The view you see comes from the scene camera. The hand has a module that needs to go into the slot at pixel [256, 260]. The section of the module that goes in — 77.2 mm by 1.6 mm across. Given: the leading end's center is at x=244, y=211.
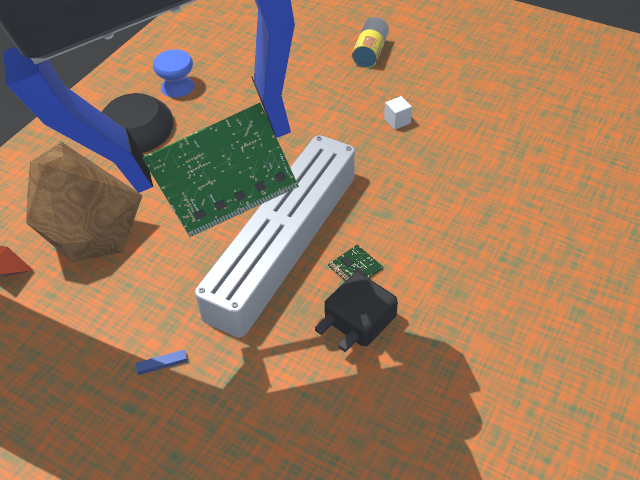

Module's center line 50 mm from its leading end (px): x=211, y=149
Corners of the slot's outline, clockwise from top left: x=280, y=224, x=283, y=226, x=229, y=299, x=226, y=297
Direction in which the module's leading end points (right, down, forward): [0.35, 0.73, 0.59]
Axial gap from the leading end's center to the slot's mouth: 73.2 mm
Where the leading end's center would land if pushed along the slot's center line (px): x=254, y=280
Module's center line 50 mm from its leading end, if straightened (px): x=235, y=154
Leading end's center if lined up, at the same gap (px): x=246, y=190

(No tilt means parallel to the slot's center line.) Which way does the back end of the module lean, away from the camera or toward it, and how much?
Away from the camera, 14 degrees.

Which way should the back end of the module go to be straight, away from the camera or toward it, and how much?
Toward the camera, 14 degrees.

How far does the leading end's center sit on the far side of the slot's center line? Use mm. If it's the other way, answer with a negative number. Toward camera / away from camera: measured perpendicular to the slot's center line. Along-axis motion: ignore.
-18.1

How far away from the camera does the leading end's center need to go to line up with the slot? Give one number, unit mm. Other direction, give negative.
18.1

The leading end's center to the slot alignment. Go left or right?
Right

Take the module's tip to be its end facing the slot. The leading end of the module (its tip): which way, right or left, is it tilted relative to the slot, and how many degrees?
Right, 16°

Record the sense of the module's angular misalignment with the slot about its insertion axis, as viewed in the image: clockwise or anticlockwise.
clockwise

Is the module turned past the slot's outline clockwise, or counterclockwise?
clockwise
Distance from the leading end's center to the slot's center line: 18.4 mm
